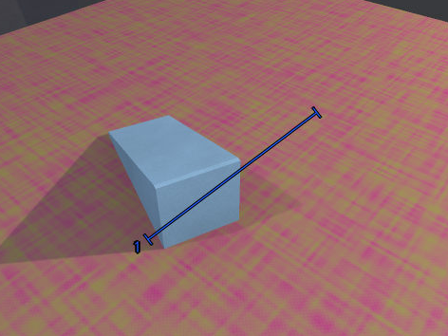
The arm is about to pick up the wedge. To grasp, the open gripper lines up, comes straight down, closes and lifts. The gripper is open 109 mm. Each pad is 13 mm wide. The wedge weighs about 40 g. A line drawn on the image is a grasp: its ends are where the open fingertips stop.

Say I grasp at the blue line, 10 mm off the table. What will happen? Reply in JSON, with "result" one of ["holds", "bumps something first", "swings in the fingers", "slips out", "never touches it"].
{"result": "holds"}
